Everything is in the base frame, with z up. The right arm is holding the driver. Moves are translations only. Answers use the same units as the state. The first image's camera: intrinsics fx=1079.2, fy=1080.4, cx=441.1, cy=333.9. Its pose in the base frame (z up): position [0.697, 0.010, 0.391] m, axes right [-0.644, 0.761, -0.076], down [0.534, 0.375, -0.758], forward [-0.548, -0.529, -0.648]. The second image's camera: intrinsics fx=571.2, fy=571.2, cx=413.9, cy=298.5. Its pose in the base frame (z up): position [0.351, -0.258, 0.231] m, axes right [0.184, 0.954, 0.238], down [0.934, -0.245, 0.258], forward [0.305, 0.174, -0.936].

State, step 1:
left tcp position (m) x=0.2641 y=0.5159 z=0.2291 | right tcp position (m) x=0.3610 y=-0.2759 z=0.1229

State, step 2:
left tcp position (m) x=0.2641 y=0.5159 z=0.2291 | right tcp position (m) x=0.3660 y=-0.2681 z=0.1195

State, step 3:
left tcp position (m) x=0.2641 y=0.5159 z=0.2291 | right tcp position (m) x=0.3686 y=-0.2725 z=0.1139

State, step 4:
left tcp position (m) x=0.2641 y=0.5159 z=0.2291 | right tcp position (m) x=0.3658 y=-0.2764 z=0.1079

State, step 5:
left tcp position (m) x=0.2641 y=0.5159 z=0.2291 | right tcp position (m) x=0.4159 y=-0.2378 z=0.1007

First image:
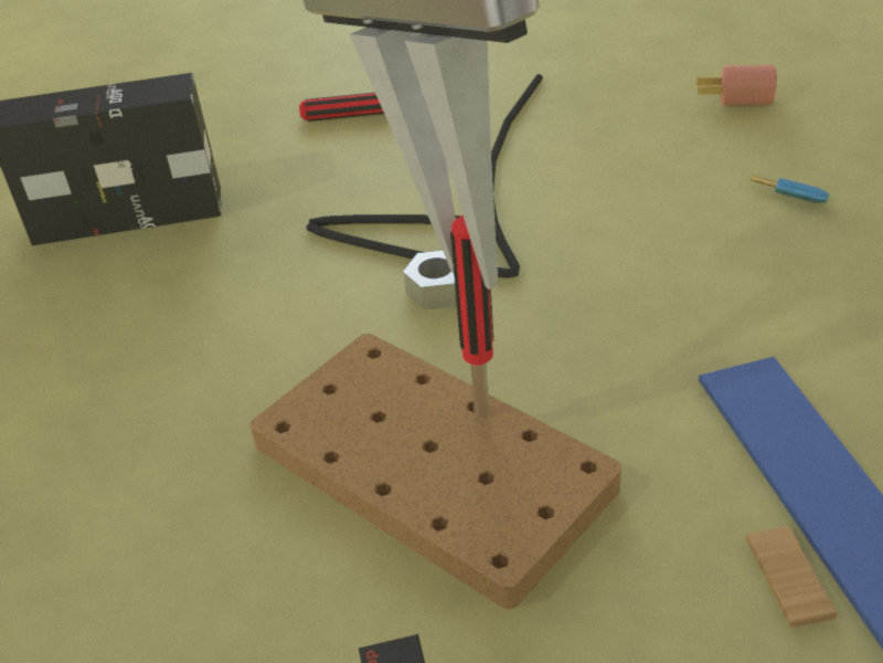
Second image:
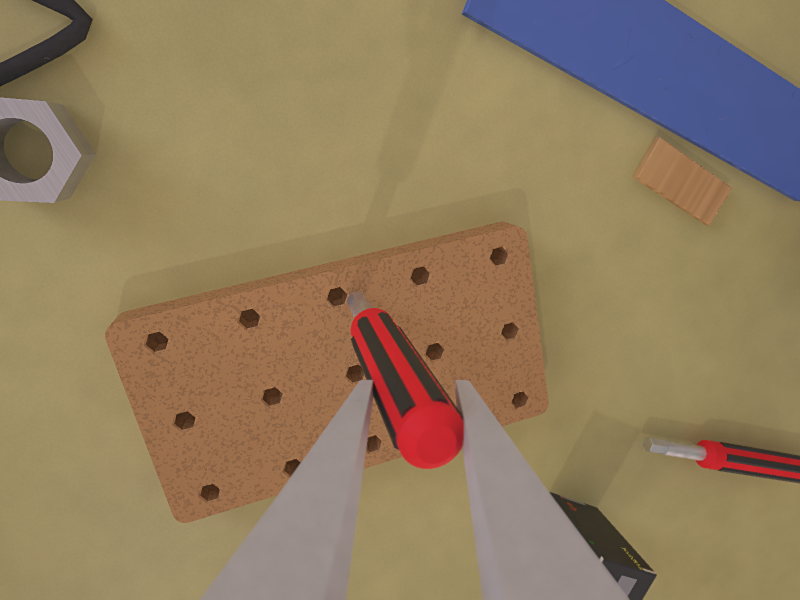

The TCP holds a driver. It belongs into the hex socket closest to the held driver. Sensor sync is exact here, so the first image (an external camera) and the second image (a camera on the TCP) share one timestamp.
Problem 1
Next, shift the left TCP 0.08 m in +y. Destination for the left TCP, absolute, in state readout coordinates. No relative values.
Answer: x=0.2641 y=0.5959 z=0.2291
